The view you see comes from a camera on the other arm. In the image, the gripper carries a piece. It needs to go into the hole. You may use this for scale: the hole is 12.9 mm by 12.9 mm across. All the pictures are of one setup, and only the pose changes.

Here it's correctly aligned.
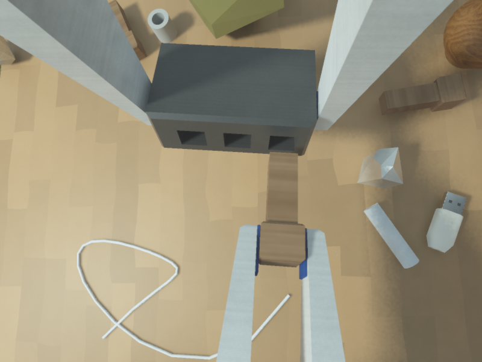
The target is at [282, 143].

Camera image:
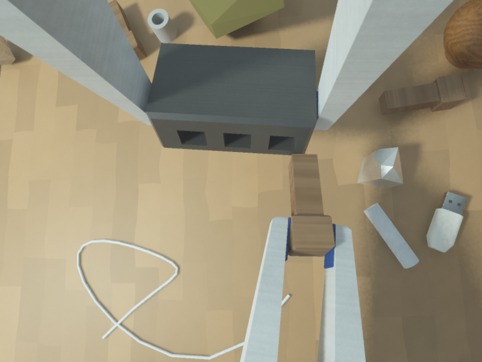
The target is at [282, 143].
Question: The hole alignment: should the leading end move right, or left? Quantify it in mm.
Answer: left, 10 mm
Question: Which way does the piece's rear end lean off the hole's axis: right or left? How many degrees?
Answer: right, 4 degrees
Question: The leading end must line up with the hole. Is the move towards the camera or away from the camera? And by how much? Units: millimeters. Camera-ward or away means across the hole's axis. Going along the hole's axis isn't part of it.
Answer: towards, 16 mm
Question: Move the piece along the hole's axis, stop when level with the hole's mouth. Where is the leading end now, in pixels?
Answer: [302, 158]

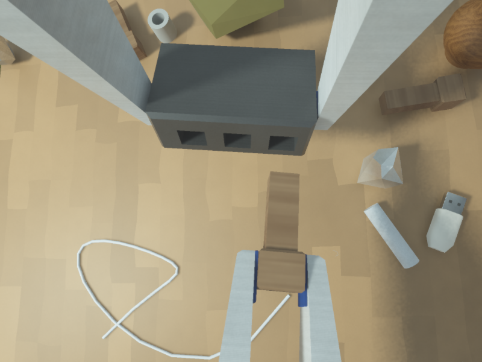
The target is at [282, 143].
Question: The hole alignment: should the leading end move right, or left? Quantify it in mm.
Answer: 0 mm
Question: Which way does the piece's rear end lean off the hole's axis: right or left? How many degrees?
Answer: left, 1 degree
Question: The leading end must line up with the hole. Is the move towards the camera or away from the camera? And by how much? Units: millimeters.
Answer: away, 3 mm
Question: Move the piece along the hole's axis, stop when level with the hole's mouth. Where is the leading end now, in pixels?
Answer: [283, 140]

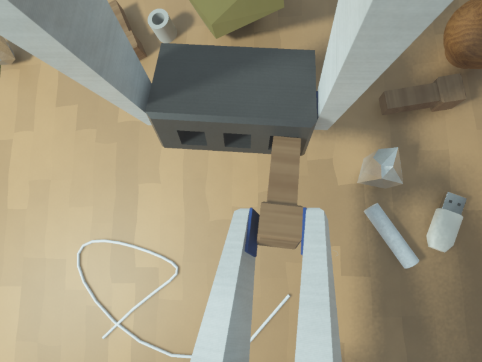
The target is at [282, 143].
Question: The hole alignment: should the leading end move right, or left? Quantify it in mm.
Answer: left, 1 mm
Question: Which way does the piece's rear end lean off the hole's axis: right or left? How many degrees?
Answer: left, 3 degrees
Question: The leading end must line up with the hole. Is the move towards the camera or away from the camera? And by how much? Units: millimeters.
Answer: 0 mm
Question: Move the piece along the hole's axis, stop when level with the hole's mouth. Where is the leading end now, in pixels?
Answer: [285, 143]

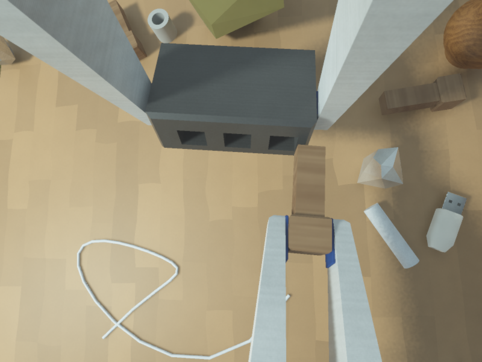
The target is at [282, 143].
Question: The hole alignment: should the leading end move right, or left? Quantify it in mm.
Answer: left, 12 mm
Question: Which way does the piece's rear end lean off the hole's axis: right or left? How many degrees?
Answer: left, 2 degrees
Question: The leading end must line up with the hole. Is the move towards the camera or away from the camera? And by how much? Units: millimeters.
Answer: towards, 3 mm
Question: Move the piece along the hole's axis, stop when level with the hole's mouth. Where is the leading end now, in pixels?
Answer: [309, 146]
